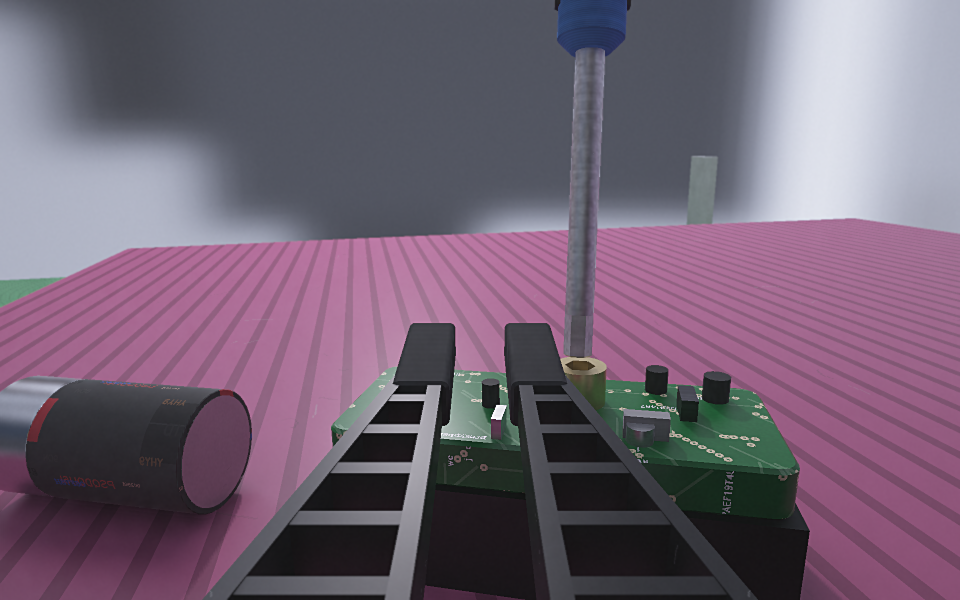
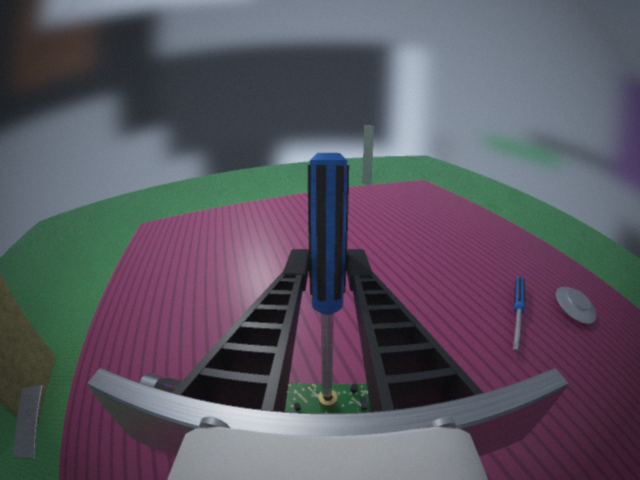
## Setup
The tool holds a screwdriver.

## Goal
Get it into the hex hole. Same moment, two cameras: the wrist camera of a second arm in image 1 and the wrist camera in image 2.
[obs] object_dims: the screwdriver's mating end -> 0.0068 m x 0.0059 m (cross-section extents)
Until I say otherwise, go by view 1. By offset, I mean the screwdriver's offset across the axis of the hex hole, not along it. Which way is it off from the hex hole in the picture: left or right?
Left
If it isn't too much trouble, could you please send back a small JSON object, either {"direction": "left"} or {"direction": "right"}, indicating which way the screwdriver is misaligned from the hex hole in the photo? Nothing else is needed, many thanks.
{"direction": "left"}
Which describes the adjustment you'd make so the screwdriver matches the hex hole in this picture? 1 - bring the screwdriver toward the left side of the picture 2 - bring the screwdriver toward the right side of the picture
2
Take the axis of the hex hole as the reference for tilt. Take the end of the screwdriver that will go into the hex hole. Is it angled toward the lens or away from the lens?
Toward the lens
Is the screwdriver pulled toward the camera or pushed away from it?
pushed
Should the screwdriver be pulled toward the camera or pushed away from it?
pulled
